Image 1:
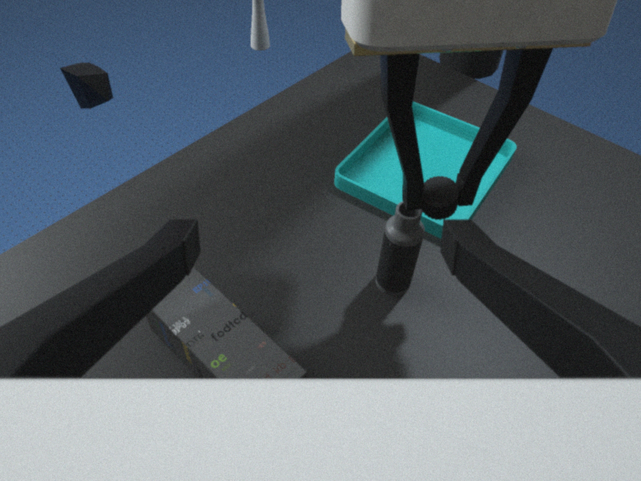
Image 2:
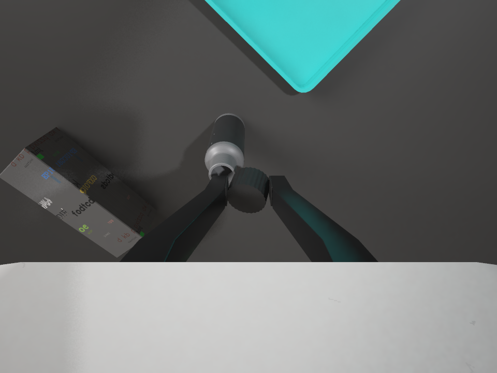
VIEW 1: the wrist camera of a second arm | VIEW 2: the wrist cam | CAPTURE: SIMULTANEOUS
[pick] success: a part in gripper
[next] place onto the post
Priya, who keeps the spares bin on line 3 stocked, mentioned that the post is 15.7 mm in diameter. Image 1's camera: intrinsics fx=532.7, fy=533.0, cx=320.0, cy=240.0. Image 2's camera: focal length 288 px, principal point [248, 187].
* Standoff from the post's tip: 4.4 mm
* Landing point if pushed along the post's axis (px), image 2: [251, 178]
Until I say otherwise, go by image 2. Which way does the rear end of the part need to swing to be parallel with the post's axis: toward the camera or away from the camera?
Toward
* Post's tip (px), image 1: [409, 209]
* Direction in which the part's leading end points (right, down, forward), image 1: [0.17, 0.48, 0.86]
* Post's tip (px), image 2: [222, 175]
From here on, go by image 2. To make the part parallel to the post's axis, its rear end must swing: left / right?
Right
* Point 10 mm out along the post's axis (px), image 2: [220, 184]
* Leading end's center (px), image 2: [251, 182]
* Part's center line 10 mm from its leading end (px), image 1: [439, 195]
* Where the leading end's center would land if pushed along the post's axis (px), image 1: [437, 209]
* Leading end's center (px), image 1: [438, 204]
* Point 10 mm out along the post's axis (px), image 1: [412, 197]
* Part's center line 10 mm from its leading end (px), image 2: [247, 194]
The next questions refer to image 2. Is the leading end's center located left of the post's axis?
No
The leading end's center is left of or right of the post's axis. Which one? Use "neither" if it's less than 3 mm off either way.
Right
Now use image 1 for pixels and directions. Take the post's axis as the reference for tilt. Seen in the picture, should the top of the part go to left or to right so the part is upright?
right
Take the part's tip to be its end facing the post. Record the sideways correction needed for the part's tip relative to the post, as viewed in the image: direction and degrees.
Left, 7.6°
